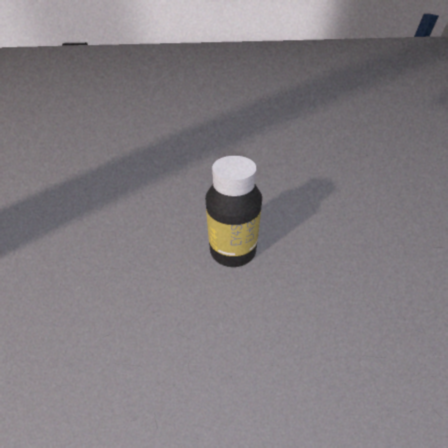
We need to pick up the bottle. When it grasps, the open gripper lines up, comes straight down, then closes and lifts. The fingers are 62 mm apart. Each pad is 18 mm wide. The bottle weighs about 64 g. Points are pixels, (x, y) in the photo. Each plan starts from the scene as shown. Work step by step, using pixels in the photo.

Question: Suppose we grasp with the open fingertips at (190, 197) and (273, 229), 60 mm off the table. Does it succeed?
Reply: Way in: clear.
The fingers overlap it by 21 mm from their tips.
They meet a corner or a slope.
That's too steep for friction to hold.
Answer: No

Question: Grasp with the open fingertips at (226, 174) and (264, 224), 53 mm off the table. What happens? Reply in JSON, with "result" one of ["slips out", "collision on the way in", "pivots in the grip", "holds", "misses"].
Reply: Way in: clear.
The fingers overlap it by 28 mm from their tips.
Width at the pads: 40 mm
Once gripped, the pads press on it head-on.
Weight: about 64 g
Center of mass: (233, 217), 8 mm horizontally from the middle of where it's gripped
The pads can hold that.
Answer: {"result": "holds"}

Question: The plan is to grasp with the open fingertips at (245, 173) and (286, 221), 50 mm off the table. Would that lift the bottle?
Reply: Way in: clear.
The fingers overlap it by 13 mm from their tips.
They meet a corner or a slope.
That's too steep for friction to hold.
Answer: No.

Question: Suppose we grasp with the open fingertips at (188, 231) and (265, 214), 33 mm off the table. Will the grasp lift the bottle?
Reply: Way in: clear.
The fingers overlap it by 48 mm from their tips.
Width at the pads: 40 mm
Once gripped, the pads press on it head-on.
Weight: about 64 g
Center of mass: (233, 217), 1 mm horizontally from the middle of where it's gripped
The pads can hold that.
Answer: Yes

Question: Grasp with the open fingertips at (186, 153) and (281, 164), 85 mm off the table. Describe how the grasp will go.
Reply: Way in: clear.
Between the pads: nothing. They close 4 mm short of it.
Answer: The fingers miss it, and close on air.

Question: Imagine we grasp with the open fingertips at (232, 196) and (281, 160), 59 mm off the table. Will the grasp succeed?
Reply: Way in: a finger hits the bottle at (220, 163).
Answer: No.

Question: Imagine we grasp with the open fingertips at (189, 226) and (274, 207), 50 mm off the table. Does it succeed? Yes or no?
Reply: Way in: clear.
The fingers overlap it by 32 mm from their tips.
Width at the pads: 39 mm
Once gripped, the pads press on it about 10° from head-on.
Weight: about 64 g
Center of mass: (233, 217), 11 mm horizontally from the middle of where it's gripped
The pads can hold that.
Answer: Yes

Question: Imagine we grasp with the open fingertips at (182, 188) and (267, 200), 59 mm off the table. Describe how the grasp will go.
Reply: Way in: clear.
The fingers overlap it by 23 mm from their tips.
Width at the pads: 37 mm
Once gripped, the pads press on it about 30° from head-on.
Weight: about 64 g
Center of mass: (233, 217), 1 mm horizontally from the middle of where it's gripped
The pads can hold that.
Answer: It's held firmly, and lifts cleanly.
